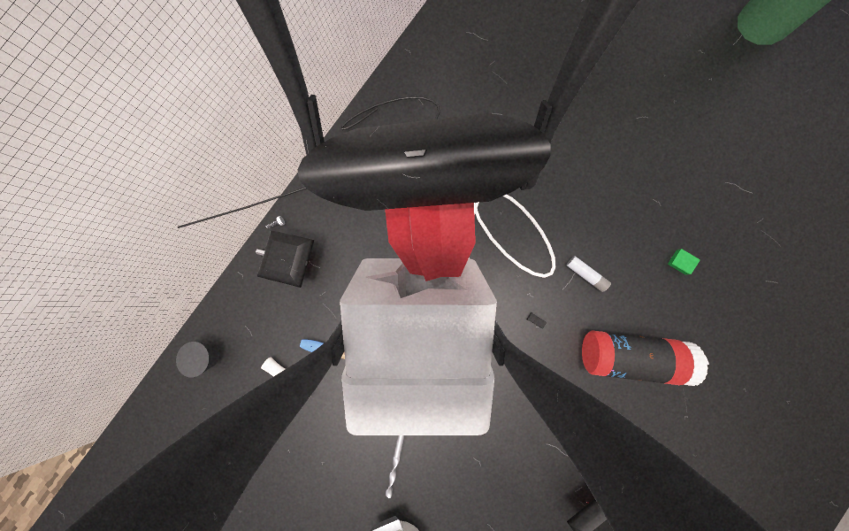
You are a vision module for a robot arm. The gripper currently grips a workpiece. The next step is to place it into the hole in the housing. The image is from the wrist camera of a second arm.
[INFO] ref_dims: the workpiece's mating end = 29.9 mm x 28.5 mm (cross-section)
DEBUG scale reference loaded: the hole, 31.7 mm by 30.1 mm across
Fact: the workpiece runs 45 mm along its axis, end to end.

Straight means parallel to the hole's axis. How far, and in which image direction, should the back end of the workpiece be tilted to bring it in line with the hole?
5° to the right
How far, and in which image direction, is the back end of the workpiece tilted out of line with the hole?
5° to the left
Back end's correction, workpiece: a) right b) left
a
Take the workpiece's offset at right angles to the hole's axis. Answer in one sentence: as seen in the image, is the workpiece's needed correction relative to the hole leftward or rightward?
Its needed correction is leftward.
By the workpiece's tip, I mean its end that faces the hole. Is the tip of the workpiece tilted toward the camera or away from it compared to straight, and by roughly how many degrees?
Toward the camera, 4°
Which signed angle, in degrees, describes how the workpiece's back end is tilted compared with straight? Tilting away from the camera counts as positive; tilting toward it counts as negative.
+4°
